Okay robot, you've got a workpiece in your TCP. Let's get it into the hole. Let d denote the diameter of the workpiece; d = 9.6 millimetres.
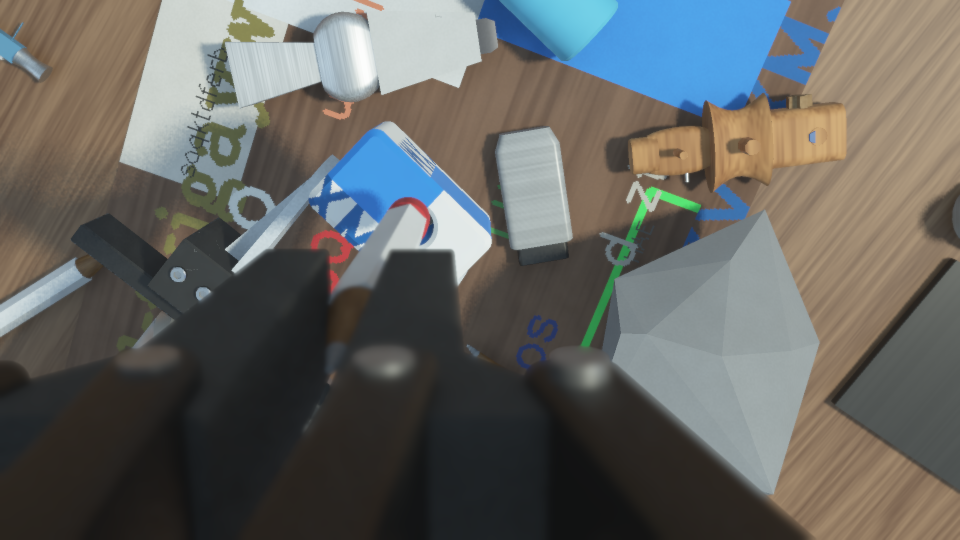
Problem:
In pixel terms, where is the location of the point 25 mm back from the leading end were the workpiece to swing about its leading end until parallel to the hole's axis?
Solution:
(398, 240)
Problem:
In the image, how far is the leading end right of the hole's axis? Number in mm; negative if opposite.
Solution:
0.5
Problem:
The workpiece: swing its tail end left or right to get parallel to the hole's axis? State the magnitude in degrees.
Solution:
0°
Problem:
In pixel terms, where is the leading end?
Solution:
(408, 217)
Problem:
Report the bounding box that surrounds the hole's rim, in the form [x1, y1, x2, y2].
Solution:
[390, 205, 433, 247]
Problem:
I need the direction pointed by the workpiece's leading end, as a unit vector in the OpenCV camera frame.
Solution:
[0.01, -0.23, 0.97]
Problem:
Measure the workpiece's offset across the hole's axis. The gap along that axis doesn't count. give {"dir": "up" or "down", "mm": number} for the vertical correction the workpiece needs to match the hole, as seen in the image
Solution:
{"dir": "down", "mm": 4.9}
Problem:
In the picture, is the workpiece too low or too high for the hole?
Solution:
It's too high in the picture.
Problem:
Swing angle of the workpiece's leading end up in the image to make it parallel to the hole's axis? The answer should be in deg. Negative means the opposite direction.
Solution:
0
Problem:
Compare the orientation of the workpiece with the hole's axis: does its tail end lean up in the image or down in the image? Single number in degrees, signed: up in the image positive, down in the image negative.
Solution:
0
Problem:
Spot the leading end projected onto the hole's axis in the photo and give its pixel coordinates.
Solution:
(407, 238)
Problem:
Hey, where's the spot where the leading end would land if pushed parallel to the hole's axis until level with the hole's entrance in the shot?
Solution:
(413, 206)
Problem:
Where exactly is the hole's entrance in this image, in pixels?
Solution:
(412, 226)
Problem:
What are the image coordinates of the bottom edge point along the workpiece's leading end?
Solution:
(409, 233)
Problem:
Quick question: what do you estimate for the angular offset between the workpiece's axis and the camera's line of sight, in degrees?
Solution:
11
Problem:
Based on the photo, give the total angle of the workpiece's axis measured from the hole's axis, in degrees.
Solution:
1
